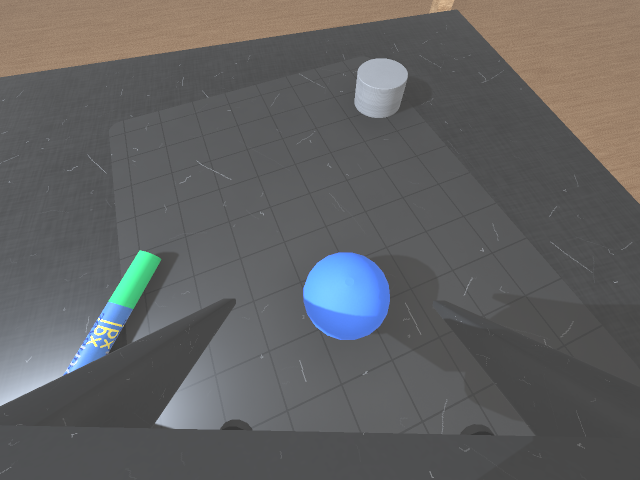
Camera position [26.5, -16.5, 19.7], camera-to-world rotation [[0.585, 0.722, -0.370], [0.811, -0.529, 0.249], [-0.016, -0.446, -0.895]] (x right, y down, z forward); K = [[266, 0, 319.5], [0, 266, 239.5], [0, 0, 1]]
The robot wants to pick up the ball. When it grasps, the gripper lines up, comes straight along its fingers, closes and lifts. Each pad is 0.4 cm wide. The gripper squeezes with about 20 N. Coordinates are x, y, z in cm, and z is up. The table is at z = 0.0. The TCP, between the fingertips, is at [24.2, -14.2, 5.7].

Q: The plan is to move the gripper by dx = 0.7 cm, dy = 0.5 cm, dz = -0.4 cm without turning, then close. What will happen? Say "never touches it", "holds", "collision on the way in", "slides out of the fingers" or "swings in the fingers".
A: never touches it
